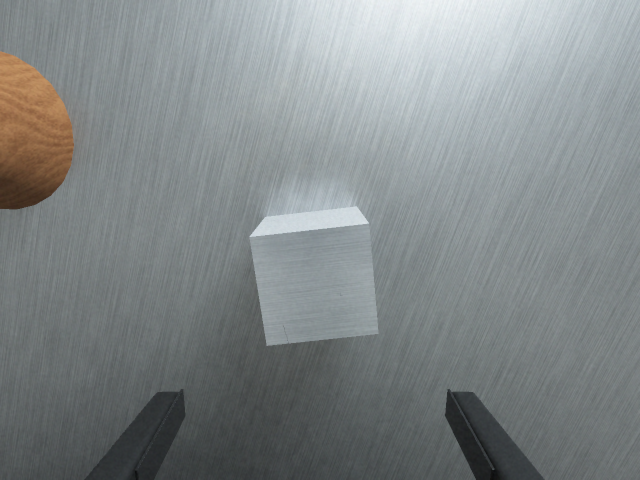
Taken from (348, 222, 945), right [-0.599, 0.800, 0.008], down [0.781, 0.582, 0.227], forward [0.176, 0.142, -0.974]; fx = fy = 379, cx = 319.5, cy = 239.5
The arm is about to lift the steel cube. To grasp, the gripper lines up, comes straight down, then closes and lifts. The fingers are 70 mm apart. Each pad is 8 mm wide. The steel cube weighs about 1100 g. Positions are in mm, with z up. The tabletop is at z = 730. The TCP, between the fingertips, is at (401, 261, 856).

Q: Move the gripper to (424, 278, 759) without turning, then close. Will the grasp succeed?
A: No

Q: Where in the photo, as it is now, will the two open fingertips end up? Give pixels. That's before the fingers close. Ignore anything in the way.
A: (250, 331) and (381, 332)

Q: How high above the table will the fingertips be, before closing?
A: 29 mm

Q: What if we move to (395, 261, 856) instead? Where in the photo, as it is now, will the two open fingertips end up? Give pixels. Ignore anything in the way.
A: (197, 385) and (461, 385)

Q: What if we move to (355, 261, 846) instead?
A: (286, 260) and (542, 261)
